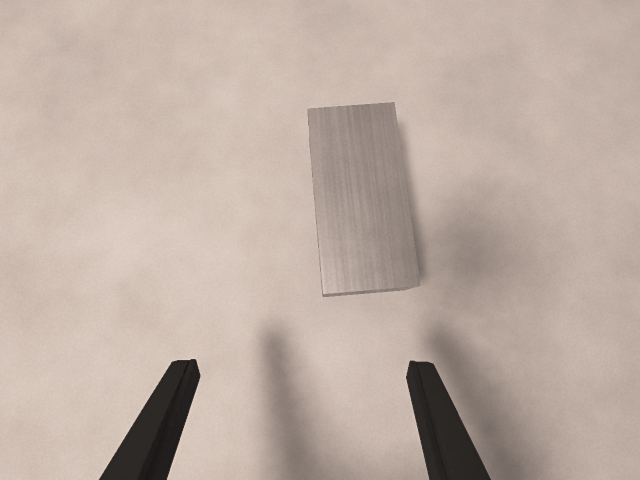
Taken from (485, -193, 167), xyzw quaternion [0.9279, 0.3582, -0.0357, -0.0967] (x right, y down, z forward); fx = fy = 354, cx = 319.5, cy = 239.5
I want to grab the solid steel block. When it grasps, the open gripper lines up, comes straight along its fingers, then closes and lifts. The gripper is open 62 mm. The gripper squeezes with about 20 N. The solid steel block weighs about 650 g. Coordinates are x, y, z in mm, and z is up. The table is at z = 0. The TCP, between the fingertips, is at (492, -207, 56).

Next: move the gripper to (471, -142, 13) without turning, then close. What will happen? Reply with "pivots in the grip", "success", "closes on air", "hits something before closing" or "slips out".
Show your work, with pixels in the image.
Open fingertips: (301, 207) and (438, 208)
Their height above the table: 13 mm
Way in: clear.
The fingers overlap it by 23 mm from their tips.
Width at the pads: 39 mm
Once gripped, the pads press on it about 5° from head-on.
Weight: about 650 g
Center of mass: (357, 202)
The pads can hold that.
Answer: success

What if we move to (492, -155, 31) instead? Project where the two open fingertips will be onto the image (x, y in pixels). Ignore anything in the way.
(318, 252) and (477, 253)

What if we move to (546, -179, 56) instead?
(398, 421) and (612, 423)

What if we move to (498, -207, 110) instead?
(102, 449) and (529, 452)

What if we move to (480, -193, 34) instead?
(223, 303) and (391, 304)

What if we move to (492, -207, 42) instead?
(212, 360) and (397, 362)

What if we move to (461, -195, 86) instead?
(102, 249) and (371, 251)

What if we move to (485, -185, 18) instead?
(256, 301) and (405, 302)
